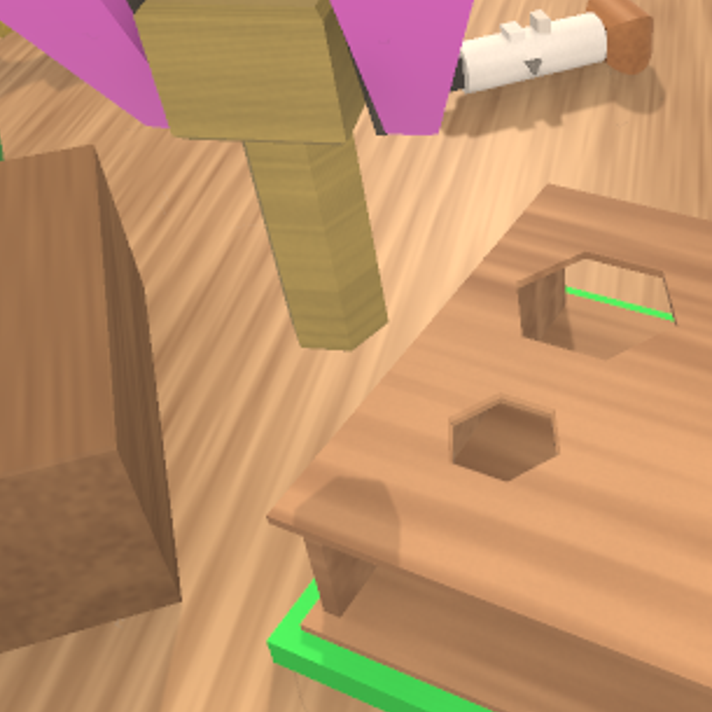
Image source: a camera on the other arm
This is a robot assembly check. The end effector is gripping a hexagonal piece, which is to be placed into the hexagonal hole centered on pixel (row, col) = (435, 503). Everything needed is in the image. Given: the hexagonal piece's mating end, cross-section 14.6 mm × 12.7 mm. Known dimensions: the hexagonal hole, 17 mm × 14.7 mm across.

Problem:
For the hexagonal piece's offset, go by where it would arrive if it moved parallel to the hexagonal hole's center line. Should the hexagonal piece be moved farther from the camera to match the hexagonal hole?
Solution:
No
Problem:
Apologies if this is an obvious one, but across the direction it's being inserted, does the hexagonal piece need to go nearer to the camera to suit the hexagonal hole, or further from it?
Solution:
nearer
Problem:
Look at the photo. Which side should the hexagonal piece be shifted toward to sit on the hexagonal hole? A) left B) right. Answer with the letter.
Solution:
B
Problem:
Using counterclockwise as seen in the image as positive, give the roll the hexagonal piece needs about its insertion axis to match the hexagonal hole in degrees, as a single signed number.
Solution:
-17
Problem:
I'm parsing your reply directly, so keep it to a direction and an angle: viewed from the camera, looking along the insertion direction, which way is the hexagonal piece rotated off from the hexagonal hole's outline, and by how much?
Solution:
counterclockwise 17°
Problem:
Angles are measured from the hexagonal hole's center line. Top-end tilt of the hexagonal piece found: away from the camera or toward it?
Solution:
The top end is tilted 2° toward the camera.
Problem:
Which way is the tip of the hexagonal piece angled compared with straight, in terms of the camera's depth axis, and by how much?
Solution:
Away from the camera, 2°
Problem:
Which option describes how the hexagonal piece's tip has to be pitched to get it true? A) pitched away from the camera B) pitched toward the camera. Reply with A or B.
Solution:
B
